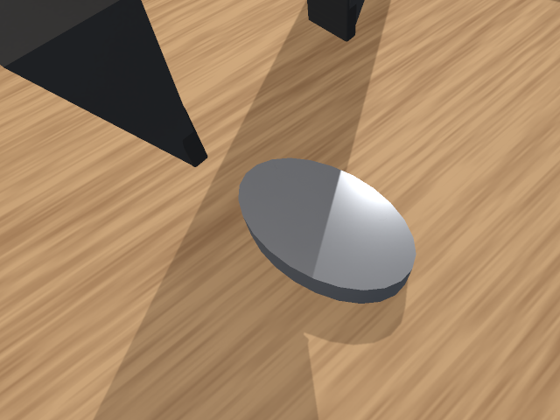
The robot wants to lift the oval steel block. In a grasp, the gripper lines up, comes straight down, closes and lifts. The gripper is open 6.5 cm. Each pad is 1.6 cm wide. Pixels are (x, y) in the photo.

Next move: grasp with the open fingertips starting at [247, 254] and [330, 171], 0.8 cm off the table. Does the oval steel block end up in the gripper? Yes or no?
Yes
